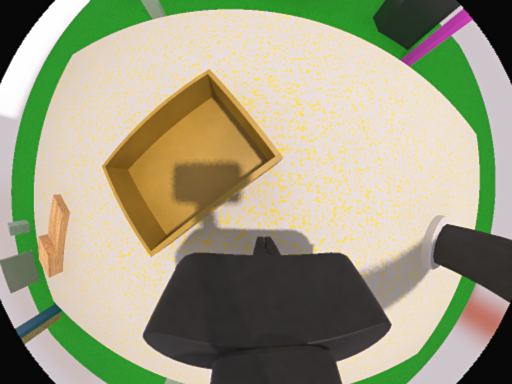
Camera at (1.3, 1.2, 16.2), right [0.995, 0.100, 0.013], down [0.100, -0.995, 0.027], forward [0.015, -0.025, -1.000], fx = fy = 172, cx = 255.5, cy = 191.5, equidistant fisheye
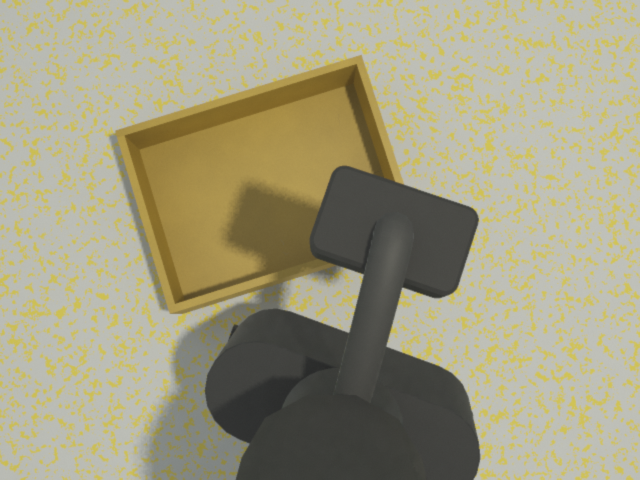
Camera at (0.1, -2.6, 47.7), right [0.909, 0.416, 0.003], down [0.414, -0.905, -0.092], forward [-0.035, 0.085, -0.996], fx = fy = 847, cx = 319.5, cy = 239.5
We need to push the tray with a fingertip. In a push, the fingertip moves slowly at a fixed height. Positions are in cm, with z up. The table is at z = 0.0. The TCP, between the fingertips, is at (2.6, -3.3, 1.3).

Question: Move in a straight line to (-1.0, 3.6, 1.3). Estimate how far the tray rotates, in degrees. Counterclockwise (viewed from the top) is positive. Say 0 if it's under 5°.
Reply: 20

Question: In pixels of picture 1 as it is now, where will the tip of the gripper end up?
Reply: (231, 157)

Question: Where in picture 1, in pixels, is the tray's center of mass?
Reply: (184, 163)

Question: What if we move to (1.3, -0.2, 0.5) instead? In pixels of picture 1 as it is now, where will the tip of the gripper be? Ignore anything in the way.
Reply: (252, 202)
